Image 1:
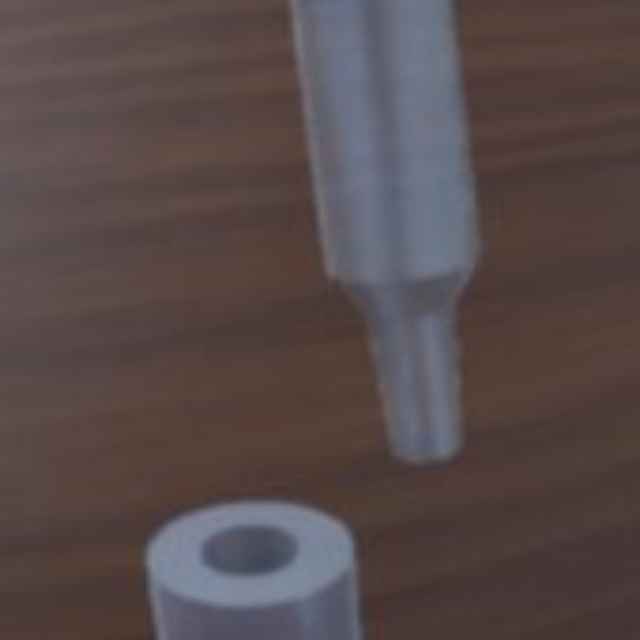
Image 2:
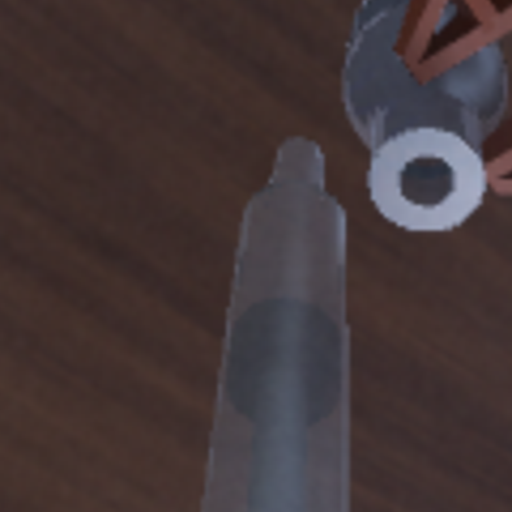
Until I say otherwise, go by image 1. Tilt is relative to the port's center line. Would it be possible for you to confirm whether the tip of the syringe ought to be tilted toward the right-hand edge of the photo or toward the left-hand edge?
It ought to be tilted toward the left-hand edge.

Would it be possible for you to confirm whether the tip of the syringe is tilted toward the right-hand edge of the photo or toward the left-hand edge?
It is tilted toward the right-hand edge.

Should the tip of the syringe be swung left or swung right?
It should be swung left.

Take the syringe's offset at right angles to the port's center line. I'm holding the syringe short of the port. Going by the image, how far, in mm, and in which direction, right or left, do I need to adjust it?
11.8 mm, left

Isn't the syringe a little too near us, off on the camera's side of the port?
No
